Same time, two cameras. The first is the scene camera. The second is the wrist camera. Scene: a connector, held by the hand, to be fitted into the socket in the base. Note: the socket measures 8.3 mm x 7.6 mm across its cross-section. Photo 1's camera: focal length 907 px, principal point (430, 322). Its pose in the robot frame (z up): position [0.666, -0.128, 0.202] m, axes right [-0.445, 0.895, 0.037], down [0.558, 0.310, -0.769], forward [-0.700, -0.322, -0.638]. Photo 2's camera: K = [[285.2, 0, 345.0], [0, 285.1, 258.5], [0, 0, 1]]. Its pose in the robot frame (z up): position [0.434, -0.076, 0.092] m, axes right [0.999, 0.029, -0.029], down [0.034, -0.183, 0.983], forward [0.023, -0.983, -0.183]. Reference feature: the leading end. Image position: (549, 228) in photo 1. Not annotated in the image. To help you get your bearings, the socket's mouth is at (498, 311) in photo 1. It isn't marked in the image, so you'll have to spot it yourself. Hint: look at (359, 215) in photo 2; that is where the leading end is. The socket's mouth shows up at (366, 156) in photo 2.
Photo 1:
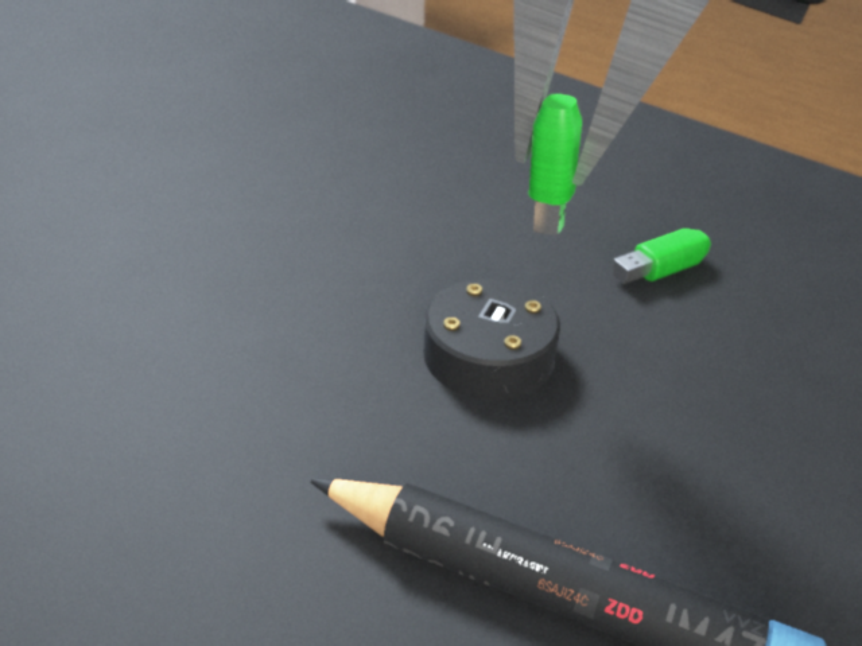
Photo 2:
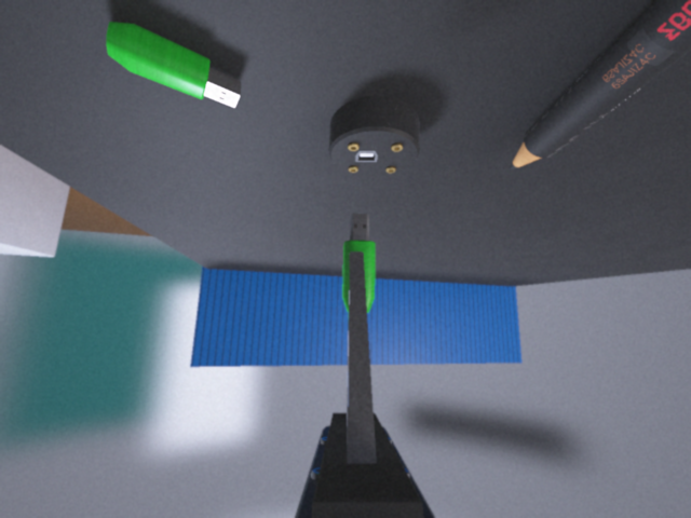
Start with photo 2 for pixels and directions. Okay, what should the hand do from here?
Swing the connector's rear end 3° towards the camera, pivoting on its leading end. Shift the connector 2.6 mm right and 12.3 mm away from the camera. Then slide it straight in.
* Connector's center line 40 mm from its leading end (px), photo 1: (558, 104)
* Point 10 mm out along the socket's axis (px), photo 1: (500, 287)
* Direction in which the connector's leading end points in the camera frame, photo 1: [0.01, 0.78, 0.62]
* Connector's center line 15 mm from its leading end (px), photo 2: (359, 249)
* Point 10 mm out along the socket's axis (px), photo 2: (366, 175)
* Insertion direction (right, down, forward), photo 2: [0.03, -0.98, 0.18]
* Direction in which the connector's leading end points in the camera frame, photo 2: [0.03, -0.99, 0.13]
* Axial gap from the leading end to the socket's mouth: 34.7 mm
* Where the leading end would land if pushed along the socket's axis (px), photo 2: (361, 142)
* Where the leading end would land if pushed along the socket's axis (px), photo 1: (536, 317)
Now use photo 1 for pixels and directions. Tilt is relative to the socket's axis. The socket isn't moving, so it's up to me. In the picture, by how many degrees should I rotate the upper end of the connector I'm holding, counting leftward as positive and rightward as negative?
-3°
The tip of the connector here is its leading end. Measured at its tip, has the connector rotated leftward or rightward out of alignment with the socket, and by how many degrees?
Rightward, 3°
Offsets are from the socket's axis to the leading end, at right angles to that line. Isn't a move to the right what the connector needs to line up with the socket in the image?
No
